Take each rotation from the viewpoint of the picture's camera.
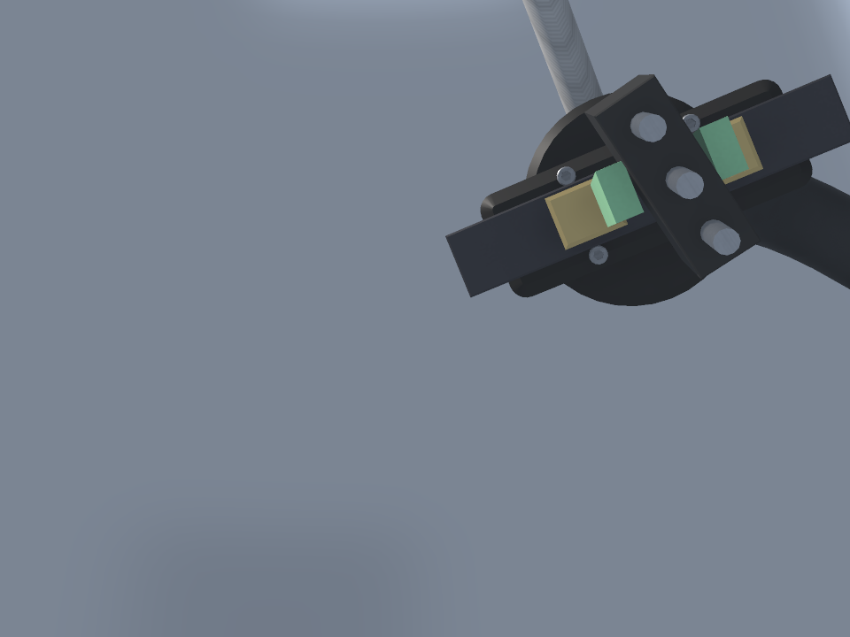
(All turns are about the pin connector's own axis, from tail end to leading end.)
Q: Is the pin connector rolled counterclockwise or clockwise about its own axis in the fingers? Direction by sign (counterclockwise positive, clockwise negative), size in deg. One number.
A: +12
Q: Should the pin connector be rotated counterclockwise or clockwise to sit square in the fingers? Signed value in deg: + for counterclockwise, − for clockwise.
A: -12
